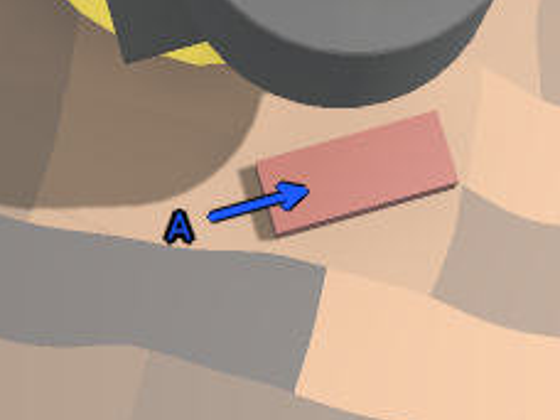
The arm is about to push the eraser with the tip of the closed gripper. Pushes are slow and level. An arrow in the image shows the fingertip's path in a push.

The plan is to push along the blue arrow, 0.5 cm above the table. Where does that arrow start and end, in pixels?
From (212, 216) to (302, 191)

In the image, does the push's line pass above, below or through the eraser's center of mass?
Through it

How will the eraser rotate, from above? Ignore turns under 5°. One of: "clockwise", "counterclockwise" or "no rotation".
no rotation
